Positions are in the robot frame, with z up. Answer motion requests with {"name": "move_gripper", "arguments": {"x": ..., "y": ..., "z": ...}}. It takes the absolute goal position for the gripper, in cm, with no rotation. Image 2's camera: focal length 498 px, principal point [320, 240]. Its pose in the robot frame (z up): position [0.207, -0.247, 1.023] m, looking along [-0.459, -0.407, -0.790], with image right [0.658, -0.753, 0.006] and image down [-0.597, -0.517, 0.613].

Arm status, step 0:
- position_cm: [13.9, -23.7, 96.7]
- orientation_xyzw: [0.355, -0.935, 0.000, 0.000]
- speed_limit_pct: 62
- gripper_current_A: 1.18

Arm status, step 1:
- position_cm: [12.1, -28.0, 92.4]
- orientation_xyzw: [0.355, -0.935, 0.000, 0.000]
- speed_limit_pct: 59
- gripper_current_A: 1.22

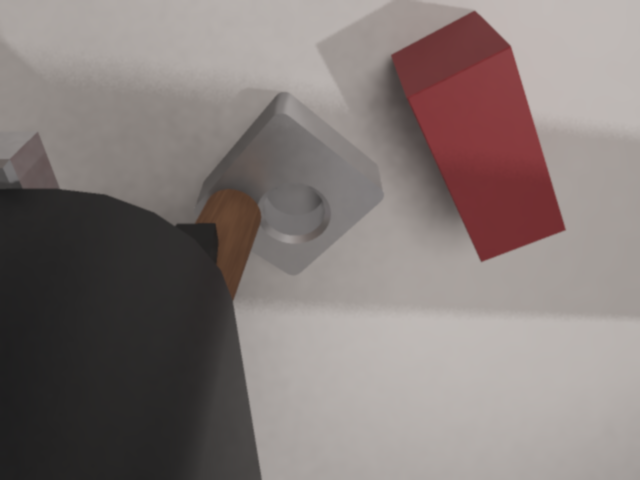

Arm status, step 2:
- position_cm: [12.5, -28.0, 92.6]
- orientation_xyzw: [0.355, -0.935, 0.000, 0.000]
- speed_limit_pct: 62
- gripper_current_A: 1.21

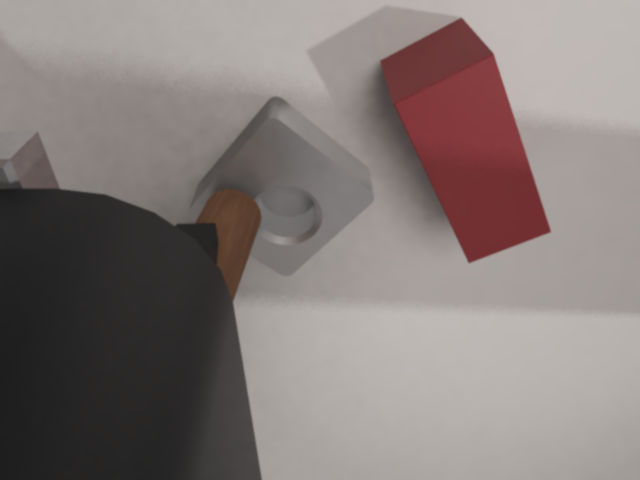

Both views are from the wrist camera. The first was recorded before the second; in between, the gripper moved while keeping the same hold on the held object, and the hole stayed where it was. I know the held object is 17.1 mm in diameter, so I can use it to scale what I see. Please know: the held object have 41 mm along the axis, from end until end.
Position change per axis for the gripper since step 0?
[-1.4, -4.3, -4.1]
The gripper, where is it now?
[12.5, -28.0, 92.6]
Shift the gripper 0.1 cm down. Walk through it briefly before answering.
Now at [12.5, -28.0, 92.6]
Move by [0.0, 0.0, -0.1]
x: 12.5 + 0.0 = 12.5
y: -28.0 + 0.0 = -28.0
z: 92.6 - 0.1 = 92.5
Final answer: {"name": "move_gripper", "arguments": {"x": 12.5, "y": -28.0, "z": 92.5}}
